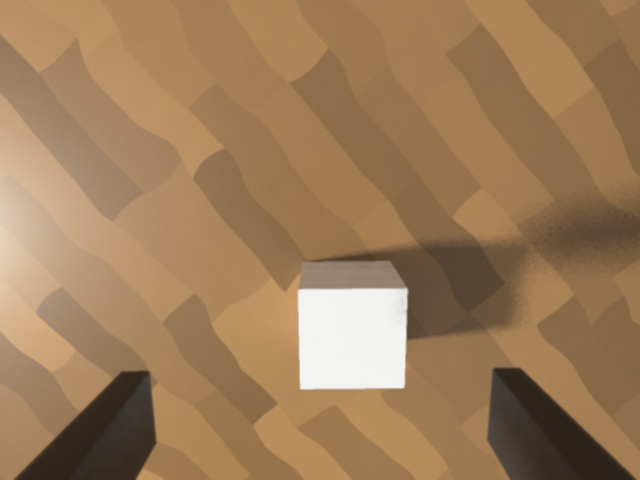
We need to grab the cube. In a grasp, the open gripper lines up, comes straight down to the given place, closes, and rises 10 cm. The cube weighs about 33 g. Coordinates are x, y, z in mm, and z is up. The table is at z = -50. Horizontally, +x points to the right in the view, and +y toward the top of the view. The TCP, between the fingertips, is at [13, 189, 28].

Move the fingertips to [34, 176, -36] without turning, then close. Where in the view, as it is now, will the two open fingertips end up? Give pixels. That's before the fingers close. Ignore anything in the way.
[281, 333] and [476, 332]

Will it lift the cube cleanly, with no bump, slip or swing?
Yes.

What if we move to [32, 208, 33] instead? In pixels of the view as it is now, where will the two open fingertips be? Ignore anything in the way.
[240, 330] and [610, 327]

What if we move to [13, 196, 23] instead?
[160, 364] and [482, 361]

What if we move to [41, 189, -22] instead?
[300, 317] and [517, 315]
